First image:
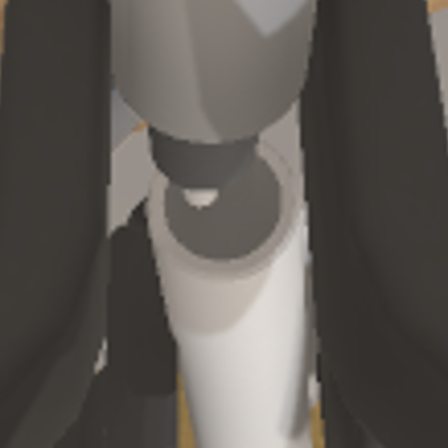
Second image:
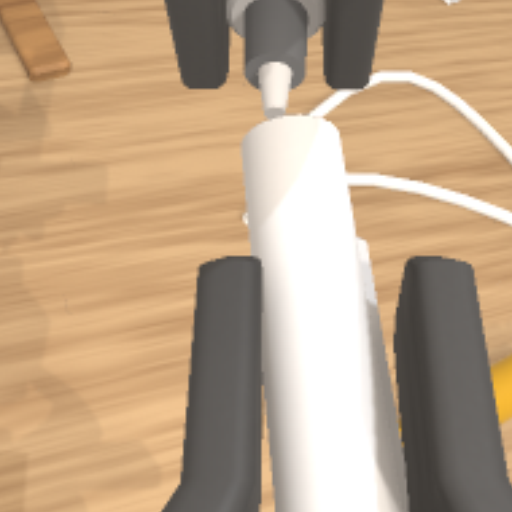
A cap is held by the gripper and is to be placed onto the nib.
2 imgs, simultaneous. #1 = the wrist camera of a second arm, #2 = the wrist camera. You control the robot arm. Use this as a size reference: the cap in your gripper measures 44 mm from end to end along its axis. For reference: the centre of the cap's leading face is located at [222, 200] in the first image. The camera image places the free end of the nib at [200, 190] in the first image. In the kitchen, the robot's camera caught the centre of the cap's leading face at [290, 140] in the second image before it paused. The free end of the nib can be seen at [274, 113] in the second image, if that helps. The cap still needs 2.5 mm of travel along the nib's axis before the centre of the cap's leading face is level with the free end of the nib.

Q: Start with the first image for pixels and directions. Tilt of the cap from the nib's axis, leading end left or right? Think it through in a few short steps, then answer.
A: Leading end at [222, 200]
30 mm back along its center line: [247, 387]
If it were straight, that would be at [204, 420]
The difference has a component of 41.0 px right
At about 13.45 px/mm, that's 41.0 / 13.45 = 3.0 mm
Its tail end leans asin(3.0 / 30) = 6° that way, so its leading end points left
Answer: left
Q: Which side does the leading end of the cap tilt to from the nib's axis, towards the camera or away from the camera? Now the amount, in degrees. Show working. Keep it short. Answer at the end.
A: Leading end at [222, 200]
30 mm back along its center line: [247, 387]
If it were straight, that would be at [204, 420]
The difference has a component of 35.5 px away from the camera
At about 14.28 px/mm, that's 35.5 / 14.28 = 2.5 mm
Its tail end leans asin(2.5 / 30) = 5° that way, so its leading end points towards the camera
Answer: towards, 5°
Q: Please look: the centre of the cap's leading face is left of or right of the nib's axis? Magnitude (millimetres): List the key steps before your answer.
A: Leading end at [222, 200], nib at [200, 190]
Gap along the axis ≈ 2.5 mm
Pushed straight on, it lands at [224, 177]
Its miss has a component of 23.6 px right
Scale that way ≈ 17.12 px/mm
Offset = 23.6 / 17.12 = 1.4 mm
Answer: right, 1.4 mm
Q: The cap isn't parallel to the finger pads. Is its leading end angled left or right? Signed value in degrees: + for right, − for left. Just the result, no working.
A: -6
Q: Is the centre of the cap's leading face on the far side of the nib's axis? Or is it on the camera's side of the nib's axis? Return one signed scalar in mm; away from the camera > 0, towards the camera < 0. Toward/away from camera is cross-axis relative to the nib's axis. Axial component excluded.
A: +1.0
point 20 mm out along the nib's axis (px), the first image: [189, 352]
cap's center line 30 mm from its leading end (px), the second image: [334, 478]
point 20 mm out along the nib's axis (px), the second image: [272, 310]
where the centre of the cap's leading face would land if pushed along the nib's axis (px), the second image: [290, 118]
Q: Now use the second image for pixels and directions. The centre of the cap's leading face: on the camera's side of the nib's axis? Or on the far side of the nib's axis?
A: far side
